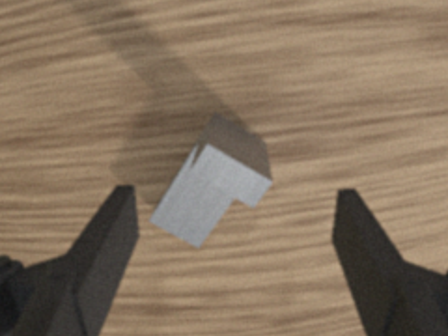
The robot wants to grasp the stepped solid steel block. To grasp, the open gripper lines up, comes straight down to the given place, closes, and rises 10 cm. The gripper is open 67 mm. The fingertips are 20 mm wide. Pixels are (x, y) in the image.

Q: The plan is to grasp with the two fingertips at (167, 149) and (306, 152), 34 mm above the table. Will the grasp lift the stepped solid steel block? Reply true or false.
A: true
